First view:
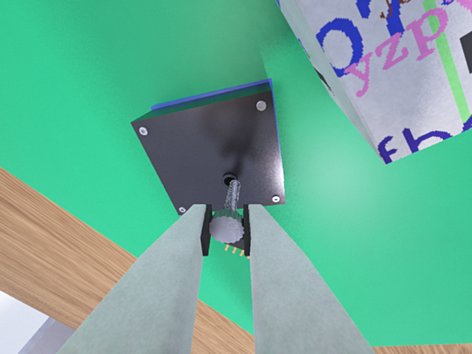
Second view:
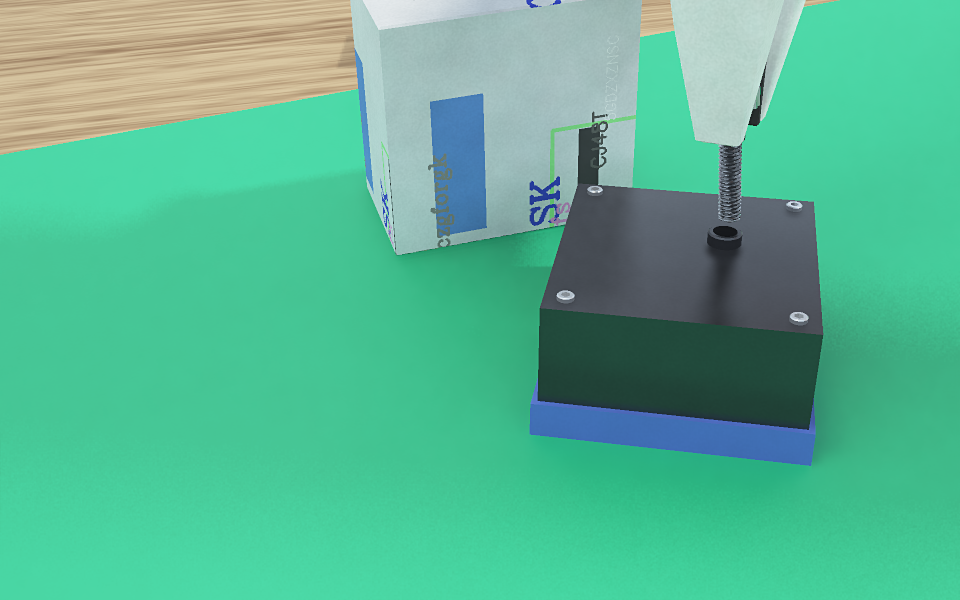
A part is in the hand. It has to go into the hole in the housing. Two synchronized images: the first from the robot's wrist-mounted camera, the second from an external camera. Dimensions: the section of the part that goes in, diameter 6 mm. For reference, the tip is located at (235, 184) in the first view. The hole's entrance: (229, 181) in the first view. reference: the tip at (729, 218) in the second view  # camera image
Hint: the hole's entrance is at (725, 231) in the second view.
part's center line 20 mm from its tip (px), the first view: (230, 205)
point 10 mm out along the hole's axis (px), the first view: (227, 192)
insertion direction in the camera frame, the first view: [0.10, -0.54, 0.83]
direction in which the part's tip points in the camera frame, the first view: [0.09, -0.47, 0.88]
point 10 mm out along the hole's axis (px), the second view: (728, 196)
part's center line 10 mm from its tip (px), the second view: (729, 182)
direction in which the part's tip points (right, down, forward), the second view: [0.08, 0.88, 0.46]
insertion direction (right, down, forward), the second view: [0.00, 0.87, 0.50]
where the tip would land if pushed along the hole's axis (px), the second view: (728, 225)
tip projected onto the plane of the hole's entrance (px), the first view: (235, 182)
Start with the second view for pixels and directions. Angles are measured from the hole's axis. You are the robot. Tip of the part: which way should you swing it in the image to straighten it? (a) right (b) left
b
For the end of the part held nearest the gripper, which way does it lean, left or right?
left
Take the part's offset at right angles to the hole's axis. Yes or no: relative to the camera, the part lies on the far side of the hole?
Yes
